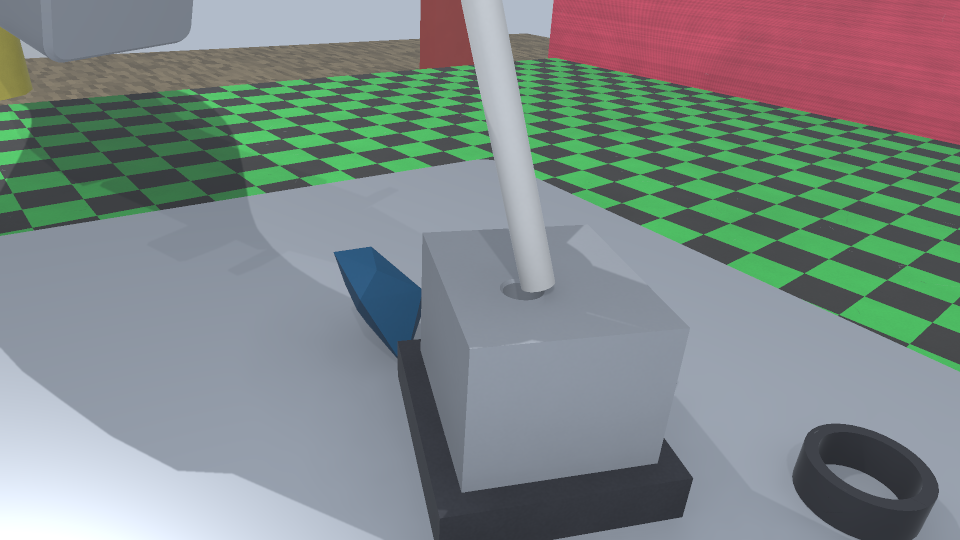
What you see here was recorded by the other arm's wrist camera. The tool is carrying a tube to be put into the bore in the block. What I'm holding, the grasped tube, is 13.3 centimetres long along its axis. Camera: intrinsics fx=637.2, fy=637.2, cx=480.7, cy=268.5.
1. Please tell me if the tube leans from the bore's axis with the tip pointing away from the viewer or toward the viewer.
toward
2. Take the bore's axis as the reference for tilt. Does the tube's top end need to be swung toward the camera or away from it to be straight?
The top end needs to be swung toward the camera.
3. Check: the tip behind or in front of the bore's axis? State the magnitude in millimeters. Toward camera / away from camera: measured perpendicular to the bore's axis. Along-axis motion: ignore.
1 mm behind
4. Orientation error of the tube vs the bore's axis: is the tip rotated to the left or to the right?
right
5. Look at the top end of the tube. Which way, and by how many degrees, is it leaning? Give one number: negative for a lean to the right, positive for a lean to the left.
+16°
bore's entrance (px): (522, 289)
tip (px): (538, 284)
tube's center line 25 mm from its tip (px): (516, 177)
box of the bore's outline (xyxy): [503, 280, 541, 298]
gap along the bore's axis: 1 mm
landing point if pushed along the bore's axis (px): (537, 289)
